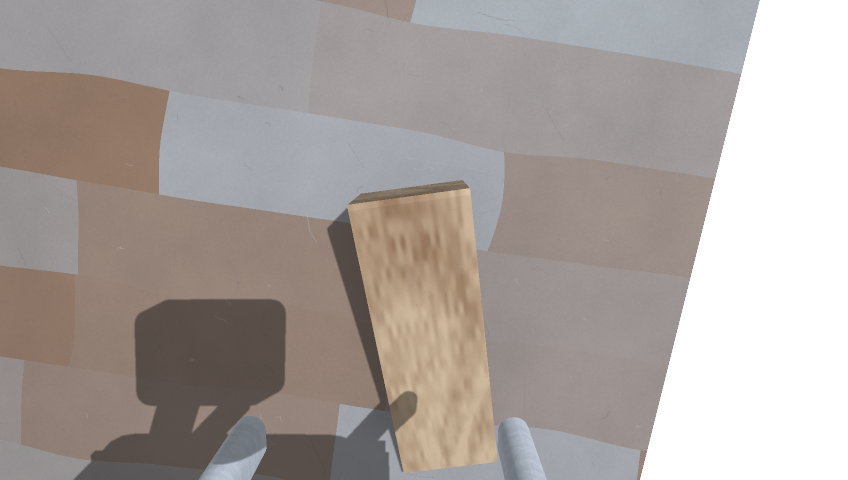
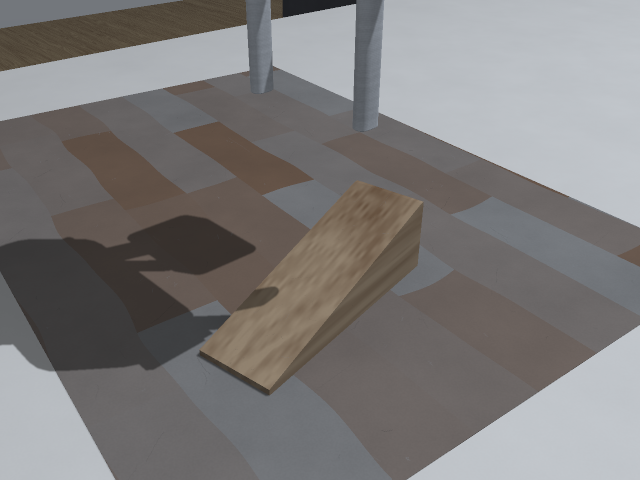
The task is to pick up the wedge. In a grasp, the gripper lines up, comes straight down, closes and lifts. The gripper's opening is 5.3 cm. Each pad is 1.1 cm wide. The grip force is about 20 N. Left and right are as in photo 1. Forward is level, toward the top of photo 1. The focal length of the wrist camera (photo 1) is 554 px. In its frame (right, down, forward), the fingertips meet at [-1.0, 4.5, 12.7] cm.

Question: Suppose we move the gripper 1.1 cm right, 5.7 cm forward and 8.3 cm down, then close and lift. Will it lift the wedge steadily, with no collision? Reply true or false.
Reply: false

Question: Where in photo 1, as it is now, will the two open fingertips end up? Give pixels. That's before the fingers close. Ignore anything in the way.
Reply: [353, 169] and [501, 170]

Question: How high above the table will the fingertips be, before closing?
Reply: 0.8 cm

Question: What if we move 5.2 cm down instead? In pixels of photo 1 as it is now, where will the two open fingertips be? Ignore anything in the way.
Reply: [312, 351] and [477, 352]

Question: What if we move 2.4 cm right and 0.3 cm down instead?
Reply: [370, 429] and [596, 431]
